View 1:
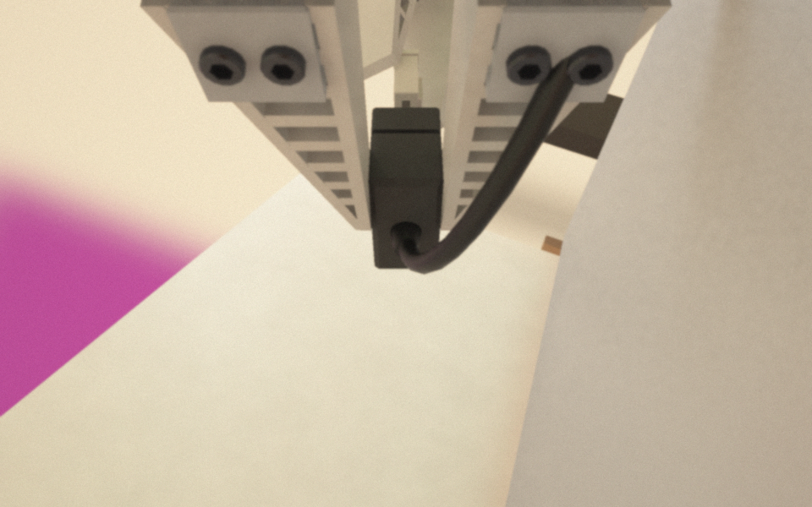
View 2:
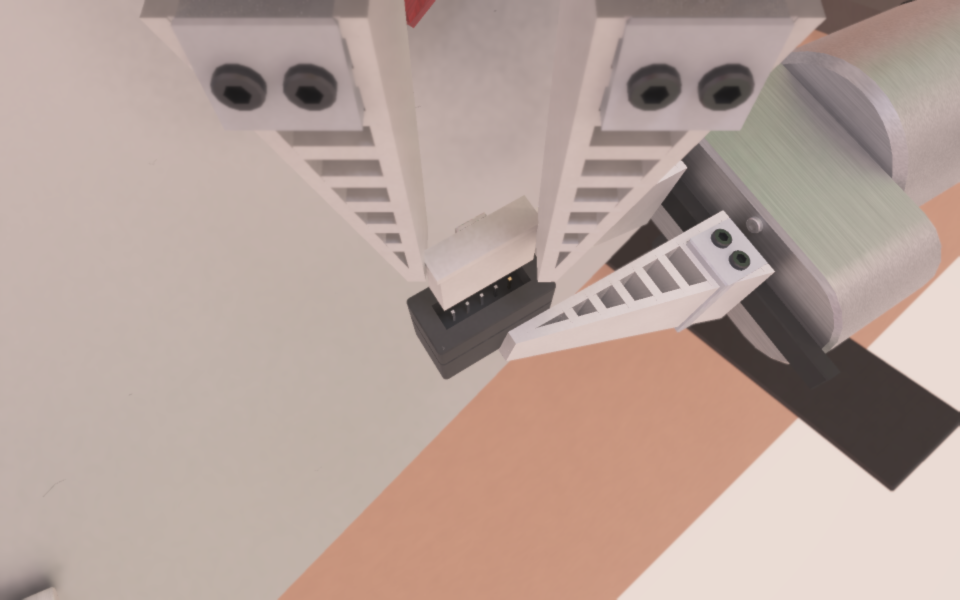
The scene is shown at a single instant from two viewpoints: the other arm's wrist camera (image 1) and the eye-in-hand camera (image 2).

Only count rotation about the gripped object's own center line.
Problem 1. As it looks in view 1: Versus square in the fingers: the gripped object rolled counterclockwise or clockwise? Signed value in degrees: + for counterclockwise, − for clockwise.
-32
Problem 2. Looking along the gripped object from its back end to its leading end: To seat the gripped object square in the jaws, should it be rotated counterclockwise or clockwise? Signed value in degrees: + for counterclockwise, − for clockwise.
-32
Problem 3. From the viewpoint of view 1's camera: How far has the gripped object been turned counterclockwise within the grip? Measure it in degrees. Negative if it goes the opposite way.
-32
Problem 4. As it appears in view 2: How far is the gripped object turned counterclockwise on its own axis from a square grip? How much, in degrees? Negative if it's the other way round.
32
